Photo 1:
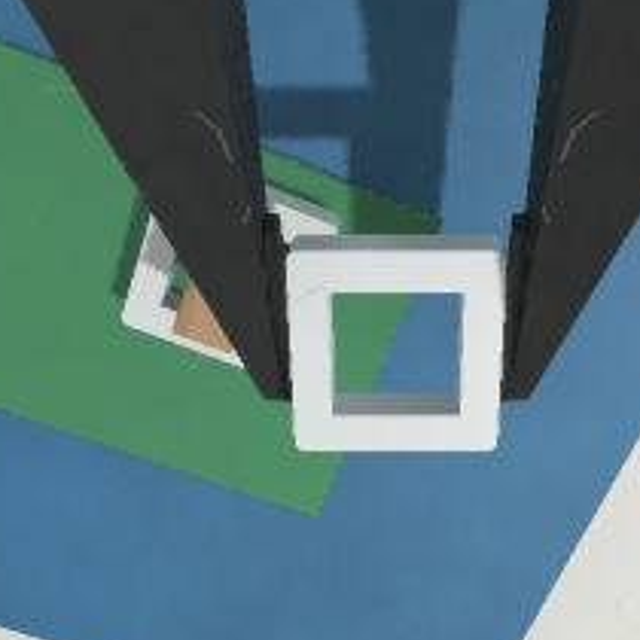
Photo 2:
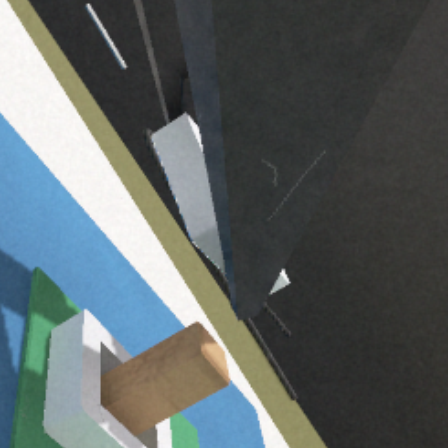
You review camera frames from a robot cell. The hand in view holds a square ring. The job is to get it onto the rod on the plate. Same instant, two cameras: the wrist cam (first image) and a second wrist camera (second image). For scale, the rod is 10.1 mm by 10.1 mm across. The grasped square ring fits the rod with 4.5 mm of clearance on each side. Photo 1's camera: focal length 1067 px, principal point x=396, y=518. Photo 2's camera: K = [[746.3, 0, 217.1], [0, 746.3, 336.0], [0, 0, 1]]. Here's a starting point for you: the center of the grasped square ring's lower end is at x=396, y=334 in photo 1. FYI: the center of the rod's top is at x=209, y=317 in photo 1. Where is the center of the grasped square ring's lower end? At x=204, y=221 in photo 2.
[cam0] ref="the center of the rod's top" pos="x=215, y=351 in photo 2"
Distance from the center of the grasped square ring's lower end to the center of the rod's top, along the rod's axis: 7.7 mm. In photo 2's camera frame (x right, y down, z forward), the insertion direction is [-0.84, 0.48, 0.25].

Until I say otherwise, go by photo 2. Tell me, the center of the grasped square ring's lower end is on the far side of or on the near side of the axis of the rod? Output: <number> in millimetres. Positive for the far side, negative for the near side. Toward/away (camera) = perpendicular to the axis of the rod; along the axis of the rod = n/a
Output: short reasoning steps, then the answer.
Photo 2: leading end at x=204, y=221, rod at x=215, y=351
Photo 1: leading end at x=396, y=334, rod at x=209, y=317
Let g be the gap along the axis, d the offset away from photo 2's camera, and s the offset downward in photo 2
s ≈ -24.0 mm
In photo 2 it looks 11.3 mm out along the axis: 0.97 g + 0.26 d + 0.02 s = 11.3
In photo 1 it looks 26.2 mm across the axis (right is positive): 0.89 d - 0.46 s = 26.2
Solving: g = 7.6 mm, d = 17.0 mm
So: 17.0
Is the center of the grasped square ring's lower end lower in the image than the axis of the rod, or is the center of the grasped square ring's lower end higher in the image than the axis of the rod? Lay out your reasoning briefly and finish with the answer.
Leading end at x=204, y=221, rod at x=215, y=351
Gap along the axis ≈ 7.7 mm
Pushed straight on, it lands at x=174, y=240
Its miss has a component of 116.5 px toward the top of the picture
Scale that way ≈ 4.85 px/mm
Offset = 116.5 / 4.85 = 24.0 mm
So: Higher
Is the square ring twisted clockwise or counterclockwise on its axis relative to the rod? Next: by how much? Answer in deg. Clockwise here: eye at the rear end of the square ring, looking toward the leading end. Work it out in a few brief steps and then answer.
Across its leading end, its midline runs from x=183, y=172 to x=226, y=276
Matched to the rod, that would run from x=197, y=189 to x=212, y=260
So it's rolled about 22° counterclockwise
So: 22° counterclockwise
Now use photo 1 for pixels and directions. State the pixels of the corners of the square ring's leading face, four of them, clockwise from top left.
x=290, y=234, x=501, y=234, x=492, y=425, x=300, y=425
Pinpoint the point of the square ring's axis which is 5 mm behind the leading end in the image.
x=396, y=346
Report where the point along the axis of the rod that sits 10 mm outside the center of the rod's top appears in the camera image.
x=199, y=340
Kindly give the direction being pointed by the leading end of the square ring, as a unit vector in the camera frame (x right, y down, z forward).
[0.00, -0.50, 0.86]
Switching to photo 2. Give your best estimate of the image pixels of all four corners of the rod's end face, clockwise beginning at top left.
x=201, y=323, x=224, y=350, x=230, y=379, x=206, y=351
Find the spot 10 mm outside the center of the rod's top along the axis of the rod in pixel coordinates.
x=259, y=326
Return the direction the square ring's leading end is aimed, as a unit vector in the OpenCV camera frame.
[-0.84, 0.48, 0.25]
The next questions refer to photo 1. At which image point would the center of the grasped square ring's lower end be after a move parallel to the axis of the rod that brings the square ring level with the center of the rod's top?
x=396, y=317
